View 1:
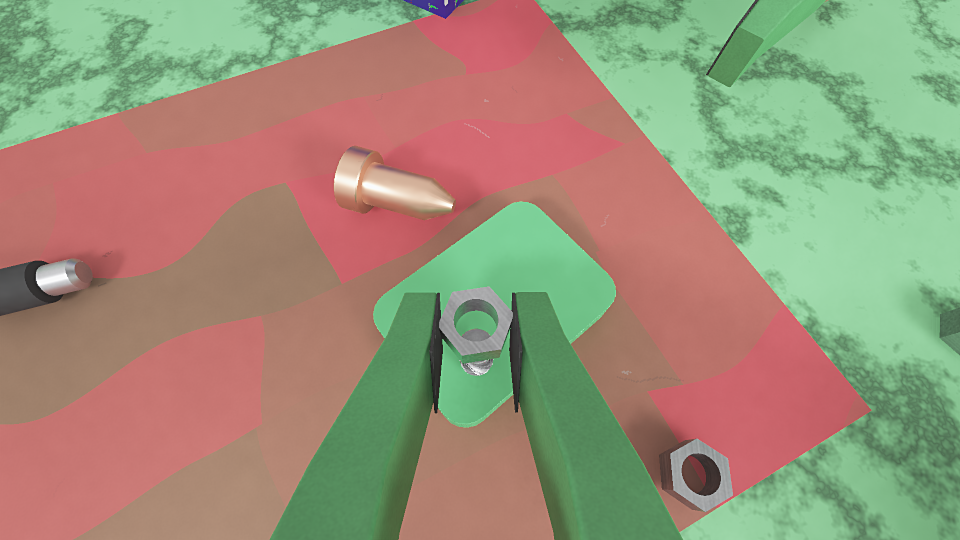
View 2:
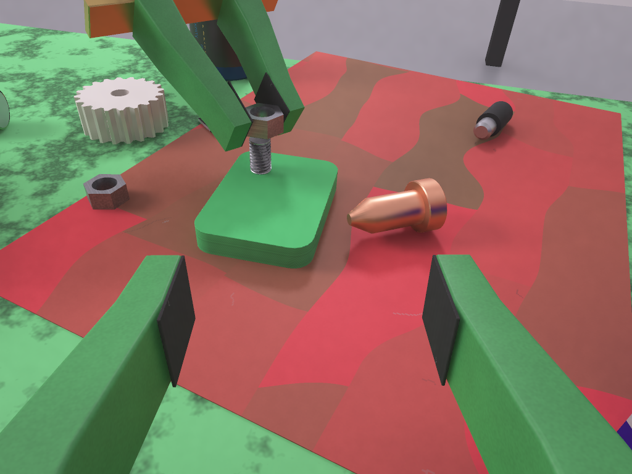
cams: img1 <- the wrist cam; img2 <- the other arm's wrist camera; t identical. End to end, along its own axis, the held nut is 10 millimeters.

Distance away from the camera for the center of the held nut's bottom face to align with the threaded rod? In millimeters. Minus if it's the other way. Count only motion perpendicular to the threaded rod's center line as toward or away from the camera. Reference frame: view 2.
+3

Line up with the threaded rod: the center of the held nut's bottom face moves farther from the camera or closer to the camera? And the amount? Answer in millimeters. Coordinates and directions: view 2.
Farther, 3 mm

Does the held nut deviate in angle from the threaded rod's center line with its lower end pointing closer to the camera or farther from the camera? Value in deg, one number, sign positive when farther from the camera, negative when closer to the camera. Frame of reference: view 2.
0

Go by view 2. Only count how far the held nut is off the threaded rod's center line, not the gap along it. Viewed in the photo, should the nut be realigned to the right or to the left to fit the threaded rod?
Left

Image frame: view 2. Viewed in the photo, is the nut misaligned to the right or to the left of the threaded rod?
Right

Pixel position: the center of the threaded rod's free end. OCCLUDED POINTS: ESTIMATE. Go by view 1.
(476, 345)

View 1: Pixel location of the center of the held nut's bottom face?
(476, 330)

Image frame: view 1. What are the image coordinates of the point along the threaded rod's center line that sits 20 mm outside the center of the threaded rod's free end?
(476, 326)

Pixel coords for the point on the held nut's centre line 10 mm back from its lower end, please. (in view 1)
(476, 320)

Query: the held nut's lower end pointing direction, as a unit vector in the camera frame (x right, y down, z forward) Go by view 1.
[-0.01, 0.41, 0.91]

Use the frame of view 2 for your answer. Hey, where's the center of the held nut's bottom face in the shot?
(262, 130)

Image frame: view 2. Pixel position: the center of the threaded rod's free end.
(259, 138)

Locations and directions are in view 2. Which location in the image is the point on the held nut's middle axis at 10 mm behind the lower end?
(262, 112)

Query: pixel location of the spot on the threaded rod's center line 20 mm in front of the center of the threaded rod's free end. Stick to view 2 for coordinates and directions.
(258, 103)

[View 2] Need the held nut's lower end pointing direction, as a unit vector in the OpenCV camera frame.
[-0.05, 0.78, 0.63]

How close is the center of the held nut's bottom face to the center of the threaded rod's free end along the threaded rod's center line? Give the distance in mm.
6 mm

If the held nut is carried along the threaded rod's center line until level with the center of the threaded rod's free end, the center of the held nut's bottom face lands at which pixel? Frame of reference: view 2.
(263, 140)

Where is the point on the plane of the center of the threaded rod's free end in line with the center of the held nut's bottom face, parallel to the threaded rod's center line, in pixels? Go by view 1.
(476, 336)
